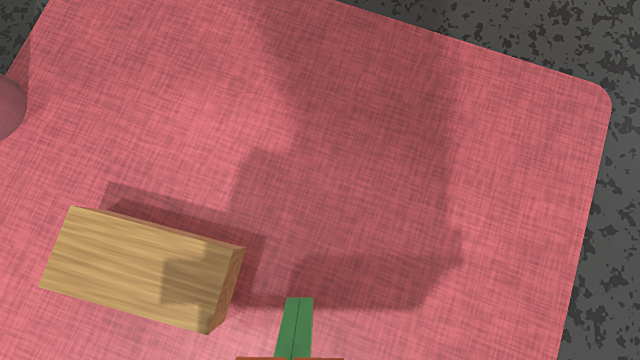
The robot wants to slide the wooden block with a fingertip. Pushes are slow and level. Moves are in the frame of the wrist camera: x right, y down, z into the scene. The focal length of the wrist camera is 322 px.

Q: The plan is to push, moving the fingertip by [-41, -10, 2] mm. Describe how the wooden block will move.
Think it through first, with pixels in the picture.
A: The push goes from [300, 308] to [210, 283].
In the picture, it goes mostly left.
The center of mass is at [150, 265].
The push's line passes through the center of mass.
Pushing left, through the center of mass, slides it with almost no turn.
Answer: It slides along with almost no turn.
